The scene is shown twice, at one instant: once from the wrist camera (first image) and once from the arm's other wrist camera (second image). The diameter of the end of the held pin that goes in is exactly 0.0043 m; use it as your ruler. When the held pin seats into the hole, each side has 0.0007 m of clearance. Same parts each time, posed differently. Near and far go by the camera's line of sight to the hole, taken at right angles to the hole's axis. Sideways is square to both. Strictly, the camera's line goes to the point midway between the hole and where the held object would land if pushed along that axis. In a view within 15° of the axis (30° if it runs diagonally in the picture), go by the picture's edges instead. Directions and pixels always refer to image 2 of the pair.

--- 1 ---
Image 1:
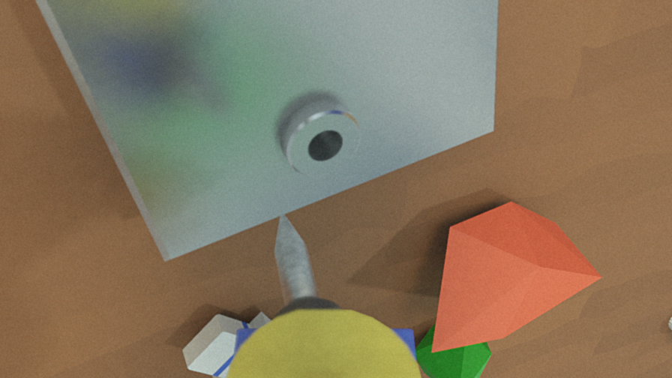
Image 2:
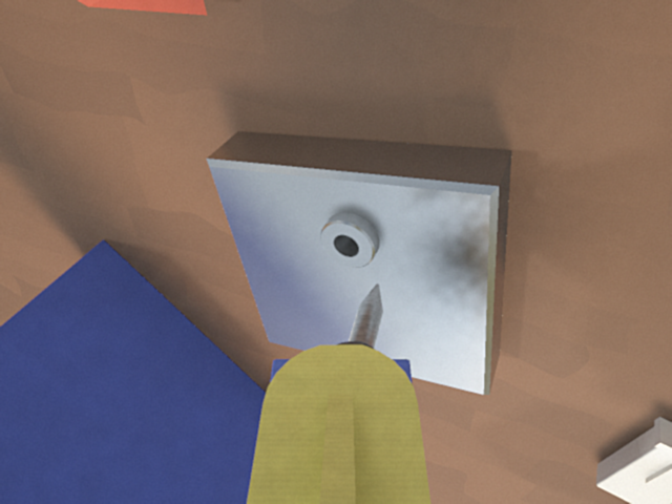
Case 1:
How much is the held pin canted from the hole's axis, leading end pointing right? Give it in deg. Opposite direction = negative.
-8
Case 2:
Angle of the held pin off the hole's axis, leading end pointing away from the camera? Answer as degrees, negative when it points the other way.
6

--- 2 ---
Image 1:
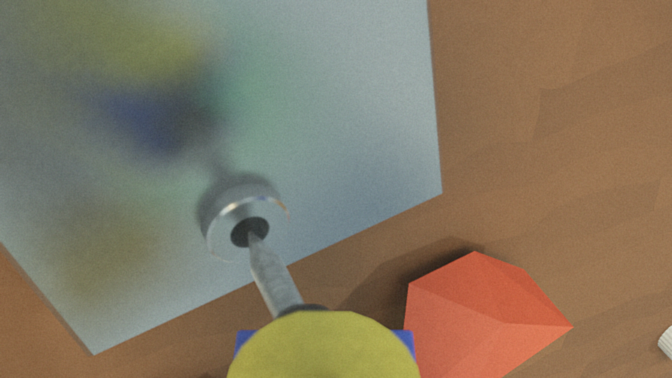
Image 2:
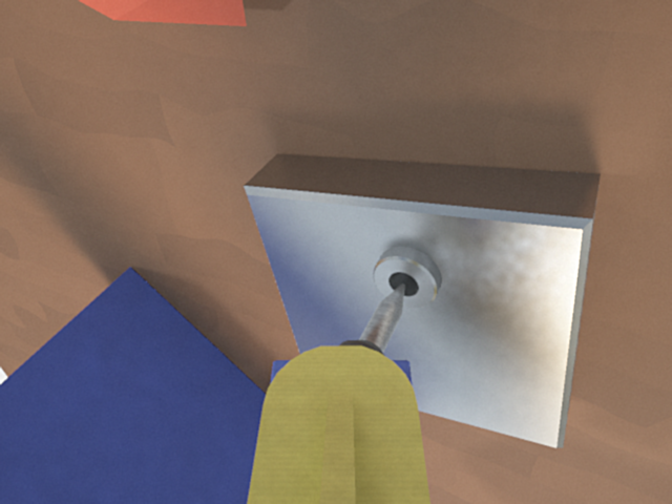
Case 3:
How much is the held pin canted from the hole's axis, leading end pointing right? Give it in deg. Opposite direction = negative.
0
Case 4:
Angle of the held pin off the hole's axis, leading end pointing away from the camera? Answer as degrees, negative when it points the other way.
0

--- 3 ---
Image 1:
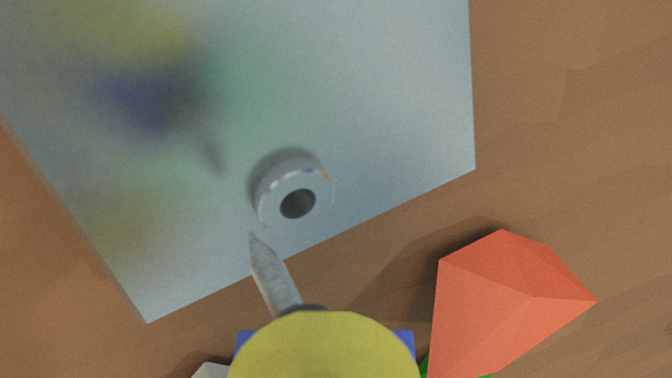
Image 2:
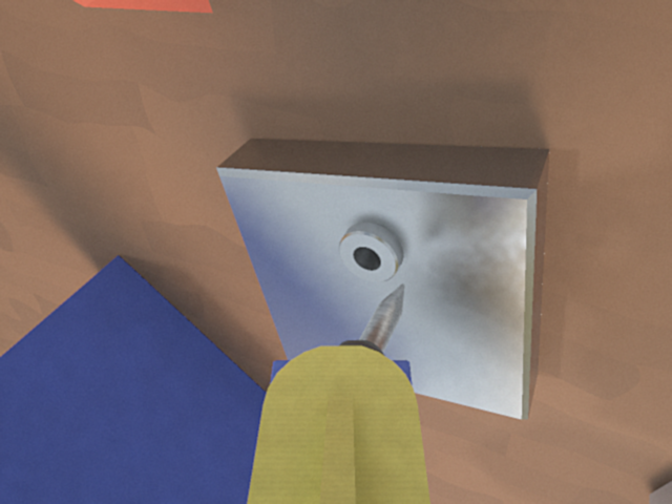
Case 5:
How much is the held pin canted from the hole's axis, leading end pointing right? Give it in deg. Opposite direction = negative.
0
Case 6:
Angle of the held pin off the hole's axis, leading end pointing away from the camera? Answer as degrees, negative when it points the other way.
0

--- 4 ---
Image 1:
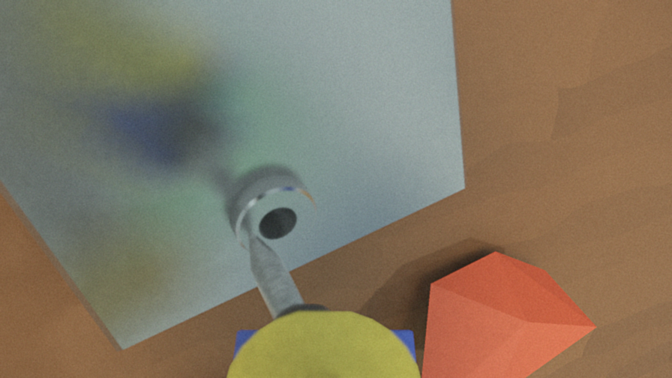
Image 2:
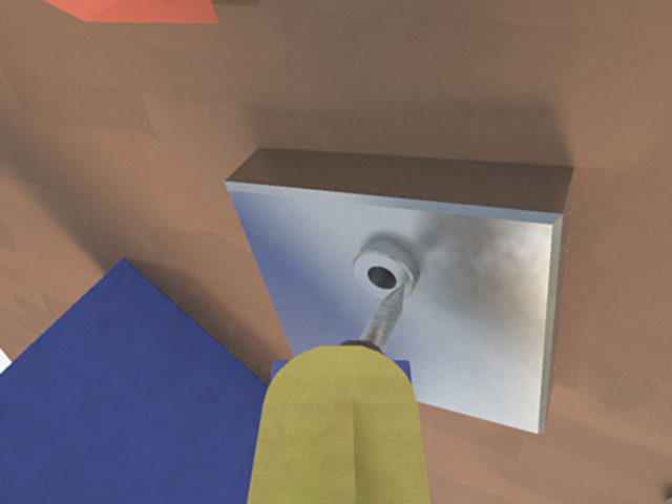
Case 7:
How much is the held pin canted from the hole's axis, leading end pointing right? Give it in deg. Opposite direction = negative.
1
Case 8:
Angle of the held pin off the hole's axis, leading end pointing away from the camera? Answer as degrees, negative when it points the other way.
2

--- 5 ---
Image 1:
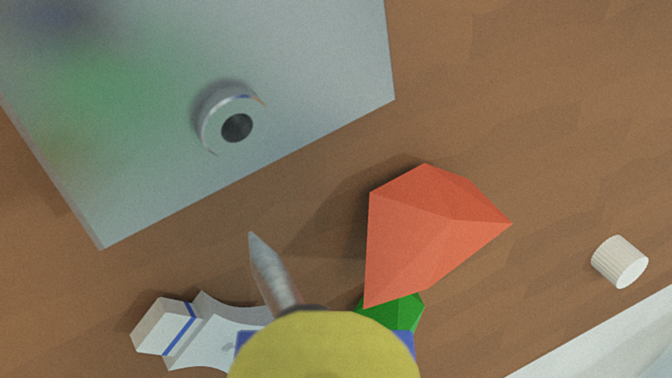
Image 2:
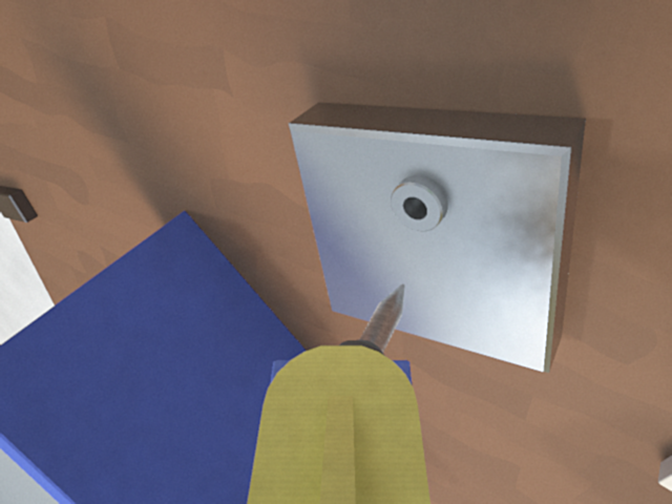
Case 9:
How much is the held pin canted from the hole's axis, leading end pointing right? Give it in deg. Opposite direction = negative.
-6

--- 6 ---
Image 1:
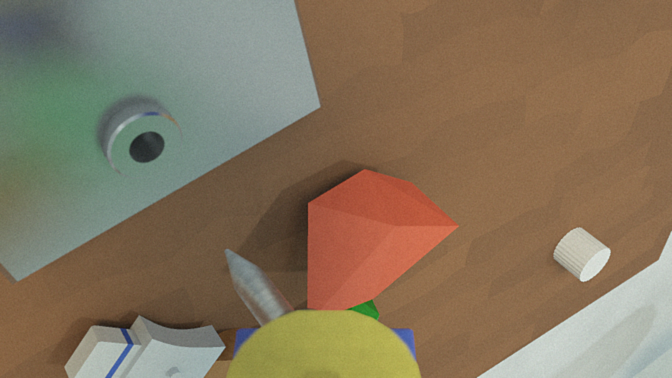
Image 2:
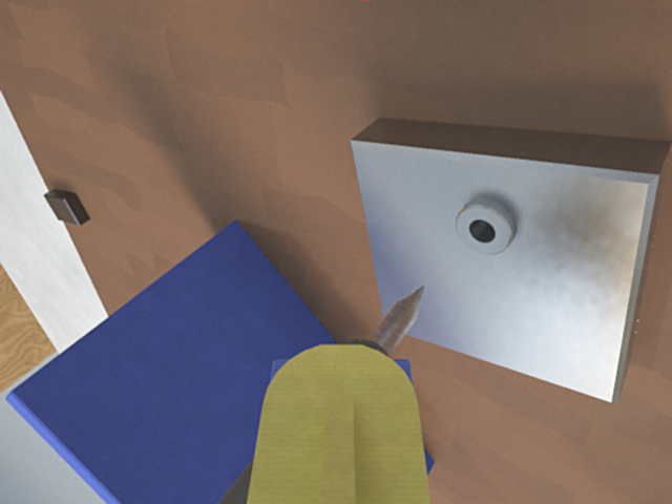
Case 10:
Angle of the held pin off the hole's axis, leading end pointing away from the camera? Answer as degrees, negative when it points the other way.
-2
